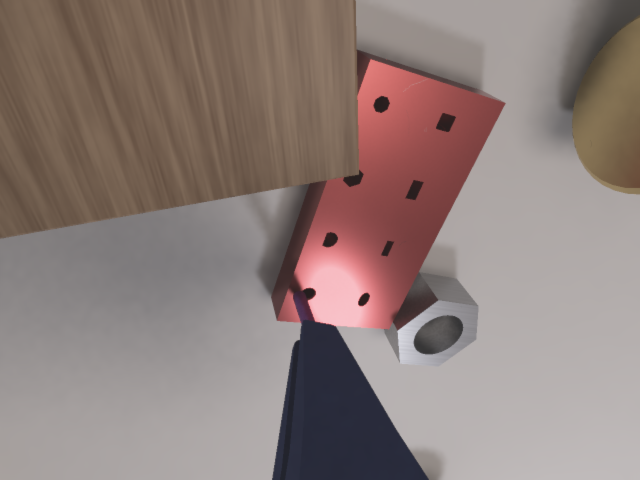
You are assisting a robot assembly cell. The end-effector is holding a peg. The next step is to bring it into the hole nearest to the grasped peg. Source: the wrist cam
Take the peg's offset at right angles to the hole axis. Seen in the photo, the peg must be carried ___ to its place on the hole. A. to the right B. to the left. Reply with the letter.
A
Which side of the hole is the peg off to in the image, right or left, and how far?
Left, 4 mm
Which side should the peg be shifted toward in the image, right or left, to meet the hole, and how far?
Right, 4 mm
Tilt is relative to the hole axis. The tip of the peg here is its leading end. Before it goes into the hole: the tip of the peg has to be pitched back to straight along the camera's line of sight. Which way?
Toward the lens
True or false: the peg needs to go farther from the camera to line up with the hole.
True
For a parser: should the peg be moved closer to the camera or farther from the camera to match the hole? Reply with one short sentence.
It should be moved farther from the camera.
